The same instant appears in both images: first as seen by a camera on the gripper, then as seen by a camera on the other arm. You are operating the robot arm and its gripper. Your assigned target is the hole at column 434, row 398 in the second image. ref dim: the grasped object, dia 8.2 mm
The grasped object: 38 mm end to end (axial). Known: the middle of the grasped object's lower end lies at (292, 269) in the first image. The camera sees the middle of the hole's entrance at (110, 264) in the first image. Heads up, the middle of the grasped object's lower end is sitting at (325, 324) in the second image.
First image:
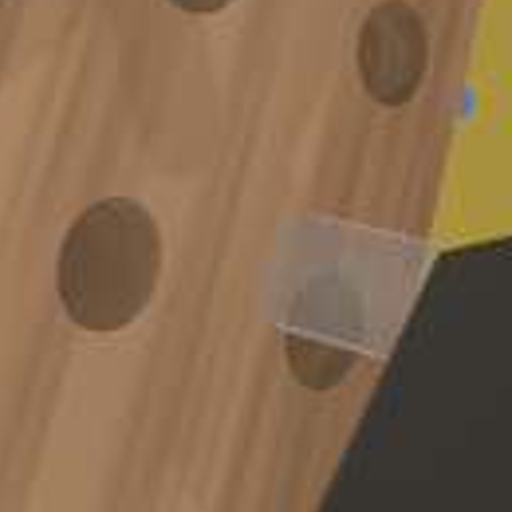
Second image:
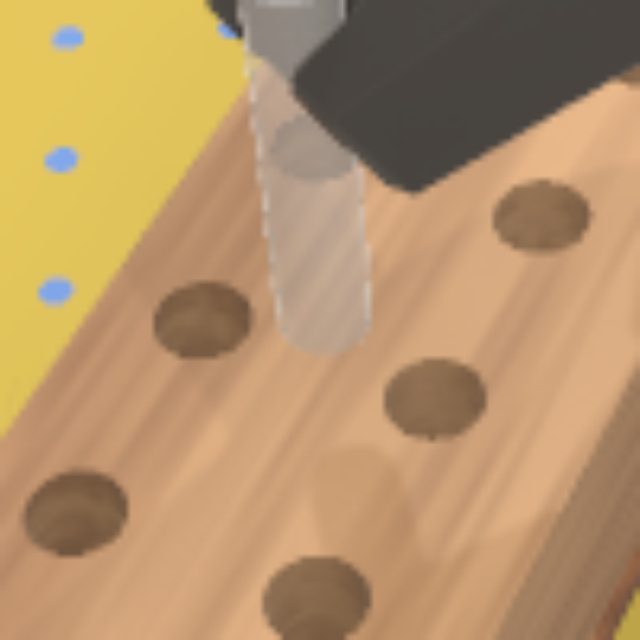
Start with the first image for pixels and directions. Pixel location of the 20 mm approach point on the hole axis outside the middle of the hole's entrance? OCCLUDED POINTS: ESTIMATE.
(320, 289)

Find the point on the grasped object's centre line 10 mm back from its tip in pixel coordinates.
(398, 297)

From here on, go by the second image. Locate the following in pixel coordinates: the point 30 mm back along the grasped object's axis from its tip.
(297, 52)

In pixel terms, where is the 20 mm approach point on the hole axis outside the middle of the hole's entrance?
(421, 249)

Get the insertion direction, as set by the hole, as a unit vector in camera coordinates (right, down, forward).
[0.04, 0.60, 0.80]

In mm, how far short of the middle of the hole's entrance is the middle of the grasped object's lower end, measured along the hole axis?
8.7 mm

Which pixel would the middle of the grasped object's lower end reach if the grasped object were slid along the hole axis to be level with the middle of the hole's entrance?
(334, 387)

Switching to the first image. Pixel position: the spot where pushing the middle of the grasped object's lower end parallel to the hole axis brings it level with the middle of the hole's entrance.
(207, 260)

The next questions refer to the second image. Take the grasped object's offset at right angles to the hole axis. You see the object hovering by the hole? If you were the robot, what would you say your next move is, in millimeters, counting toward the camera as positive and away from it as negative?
+2.6 mm

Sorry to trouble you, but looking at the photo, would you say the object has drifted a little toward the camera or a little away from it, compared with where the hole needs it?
away

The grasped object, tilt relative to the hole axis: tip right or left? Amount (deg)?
left, 1°

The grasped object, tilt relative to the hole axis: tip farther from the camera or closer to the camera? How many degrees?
closer, 6°

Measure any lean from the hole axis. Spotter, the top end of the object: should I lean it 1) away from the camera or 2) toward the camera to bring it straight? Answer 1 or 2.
2

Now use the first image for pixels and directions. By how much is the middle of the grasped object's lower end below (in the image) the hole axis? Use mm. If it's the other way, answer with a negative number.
-1.0

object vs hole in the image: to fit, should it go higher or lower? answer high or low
low

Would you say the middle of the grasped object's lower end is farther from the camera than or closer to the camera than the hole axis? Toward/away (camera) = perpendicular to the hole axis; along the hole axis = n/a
farther
